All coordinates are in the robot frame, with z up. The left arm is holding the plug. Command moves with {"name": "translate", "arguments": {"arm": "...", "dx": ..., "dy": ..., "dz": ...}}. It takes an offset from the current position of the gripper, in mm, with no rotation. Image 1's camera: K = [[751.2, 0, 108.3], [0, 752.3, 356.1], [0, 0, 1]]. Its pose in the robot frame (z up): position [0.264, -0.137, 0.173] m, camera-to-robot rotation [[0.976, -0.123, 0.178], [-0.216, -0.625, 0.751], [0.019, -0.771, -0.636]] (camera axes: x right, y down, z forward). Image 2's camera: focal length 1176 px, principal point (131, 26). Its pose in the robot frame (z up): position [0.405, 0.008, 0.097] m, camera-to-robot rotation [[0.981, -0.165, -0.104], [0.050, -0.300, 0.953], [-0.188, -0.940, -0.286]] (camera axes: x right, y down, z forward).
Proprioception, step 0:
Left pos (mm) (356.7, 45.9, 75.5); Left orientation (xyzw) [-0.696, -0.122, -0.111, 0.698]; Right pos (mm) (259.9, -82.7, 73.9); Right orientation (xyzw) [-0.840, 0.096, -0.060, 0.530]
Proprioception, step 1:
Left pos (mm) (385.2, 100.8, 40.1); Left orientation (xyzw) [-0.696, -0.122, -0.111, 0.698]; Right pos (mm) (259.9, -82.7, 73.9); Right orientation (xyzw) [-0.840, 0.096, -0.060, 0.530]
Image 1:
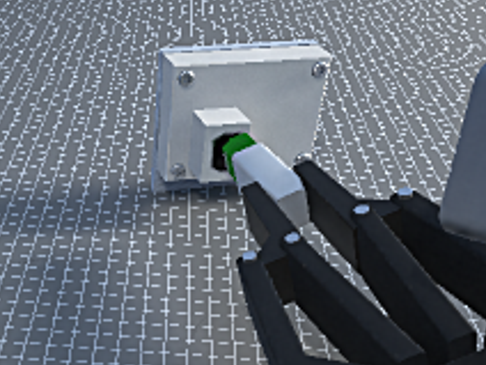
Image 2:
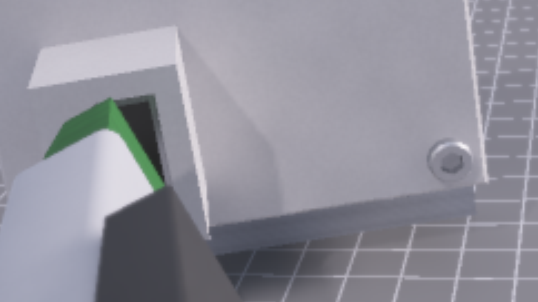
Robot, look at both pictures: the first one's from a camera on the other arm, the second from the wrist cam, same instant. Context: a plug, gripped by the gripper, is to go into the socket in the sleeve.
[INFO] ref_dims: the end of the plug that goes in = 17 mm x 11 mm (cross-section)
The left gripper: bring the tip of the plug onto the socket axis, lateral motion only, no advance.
{"name": "translate", "arguments": {"arm": "left", "dx": 0.2, "dy": 0.0, "dz": -4.9}}

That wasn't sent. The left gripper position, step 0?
(356.7, 45.9, 75.5)

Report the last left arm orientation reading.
[-0.696, -0.122, -0.111, 0.698]
